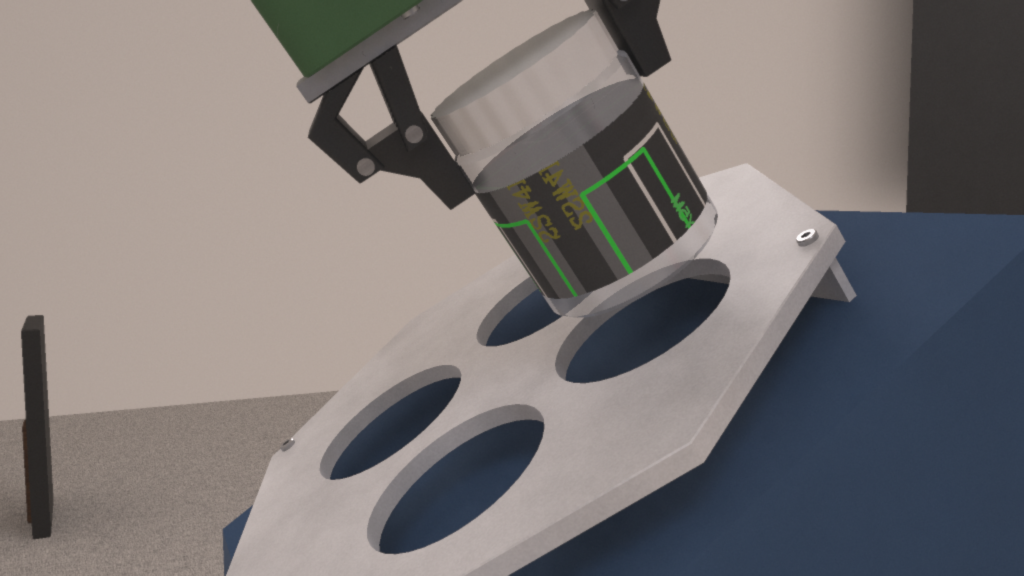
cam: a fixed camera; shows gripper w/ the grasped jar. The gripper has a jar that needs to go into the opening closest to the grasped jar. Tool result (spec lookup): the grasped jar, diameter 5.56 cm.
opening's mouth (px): (639, 318)
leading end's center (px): (634, 262)
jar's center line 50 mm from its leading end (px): (545, 118)
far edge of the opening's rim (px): (622, 288)
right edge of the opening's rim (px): (725, 265)
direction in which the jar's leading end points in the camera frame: [0.53, 0.79, 0.31]
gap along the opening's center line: 16.2 mm
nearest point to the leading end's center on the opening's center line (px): (612, 275)
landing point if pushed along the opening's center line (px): (662, 305)
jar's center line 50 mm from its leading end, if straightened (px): (544, 118)
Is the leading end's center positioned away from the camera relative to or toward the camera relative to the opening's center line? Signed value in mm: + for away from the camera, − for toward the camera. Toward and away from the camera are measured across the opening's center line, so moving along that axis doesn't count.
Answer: -0.9
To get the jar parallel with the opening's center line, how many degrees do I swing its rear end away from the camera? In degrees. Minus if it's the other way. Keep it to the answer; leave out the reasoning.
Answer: 1
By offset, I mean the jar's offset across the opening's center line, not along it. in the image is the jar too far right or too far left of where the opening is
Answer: too far right
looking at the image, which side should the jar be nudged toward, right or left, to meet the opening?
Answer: left
